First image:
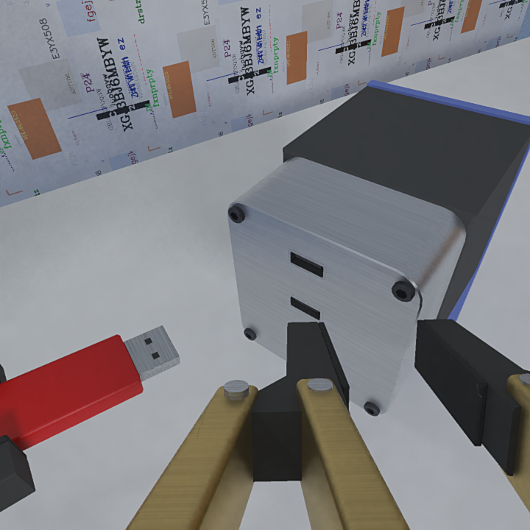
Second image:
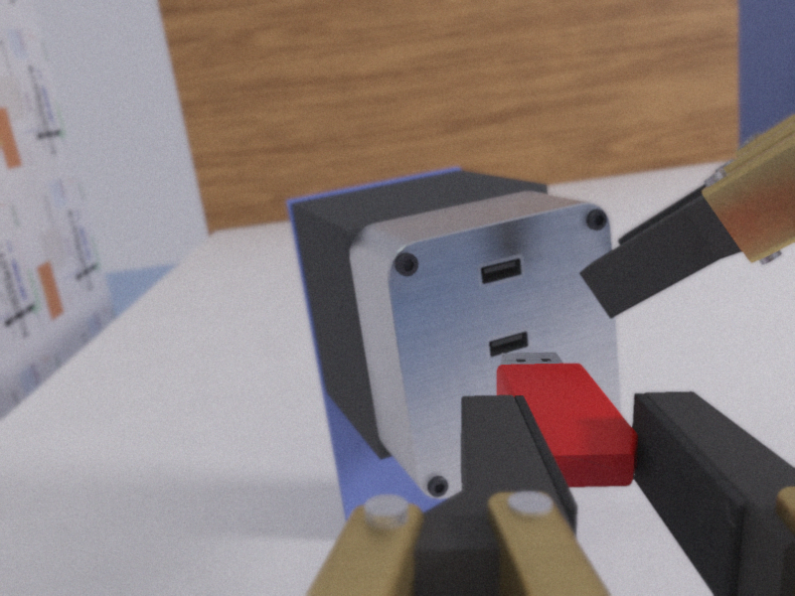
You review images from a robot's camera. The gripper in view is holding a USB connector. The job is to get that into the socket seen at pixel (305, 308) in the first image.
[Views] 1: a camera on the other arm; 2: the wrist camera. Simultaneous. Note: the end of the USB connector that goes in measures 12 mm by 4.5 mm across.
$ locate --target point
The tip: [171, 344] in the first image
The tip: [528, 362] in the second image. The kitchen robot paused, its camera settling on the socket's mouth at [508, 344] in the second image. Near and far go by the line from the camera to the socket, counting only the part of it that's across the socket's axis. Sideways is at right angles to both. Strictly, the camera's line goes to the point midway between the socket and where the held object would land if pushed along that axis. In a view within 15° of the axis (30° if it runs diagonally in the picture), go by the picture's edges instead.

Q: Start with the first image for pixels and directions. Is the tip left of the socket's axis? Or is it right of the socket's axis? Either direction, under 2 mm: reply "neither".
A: Left

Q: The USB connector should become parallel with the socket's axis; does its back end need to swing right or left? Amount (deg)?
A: Right, 20°

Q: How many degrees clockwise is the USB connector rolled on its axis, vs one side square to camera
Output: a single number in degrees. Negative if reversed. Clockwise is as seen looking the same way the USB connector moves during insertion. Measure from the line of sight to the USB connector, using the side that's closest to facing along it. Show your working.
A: Across its tip, its midline runs from [163, 328] to [180, 360]
Square to the camera, that would run from [163, 325] to [179, 363]
So it's rolled about 31° counterclockwise
Answer: -31

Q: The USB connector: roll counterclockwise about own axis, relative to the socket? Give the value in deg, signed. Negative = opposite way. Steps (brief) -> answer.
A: Across its tip, its midline runs from [163, 328] to [180, 360]
Matched to the socket, that would run from [163, 330] to [179, 358]
So it's rolled about 8° clockwise
Answer: -8

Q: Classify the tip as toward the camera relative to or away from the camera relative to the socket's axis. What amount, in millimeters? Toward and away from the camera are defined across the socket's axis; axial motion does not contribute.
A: Toward, 3.4 mm

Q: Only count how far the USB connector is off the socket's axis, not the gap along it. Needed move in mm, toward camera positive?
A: -3.4 mm
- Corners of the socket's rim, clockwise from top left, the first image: [290, 295], [320, 311], [319, 320], [290, 304]
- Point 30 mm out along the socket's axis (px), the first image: [251, 369]
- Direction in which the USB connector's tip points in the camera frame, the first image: [0.85, -0.35, 0.40]
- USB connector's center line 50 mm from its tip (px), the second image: [587, 462]
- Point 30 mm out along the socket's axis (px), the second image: [568, 378]
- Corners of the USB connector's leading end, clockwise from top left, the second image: [501, 352], [556, 351], [555, 371], [500, 372]
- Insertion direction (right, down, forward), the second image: [-0.36, -0.23, 0.90]
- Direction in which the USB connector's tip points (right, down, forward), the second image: [-0.01, -0.22, 0.97]
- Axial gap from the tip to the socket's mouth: 43.4 mm
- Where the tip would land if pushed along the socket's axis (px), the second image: [445, 313]
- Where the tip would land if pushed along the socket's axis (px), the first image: [262, 259]
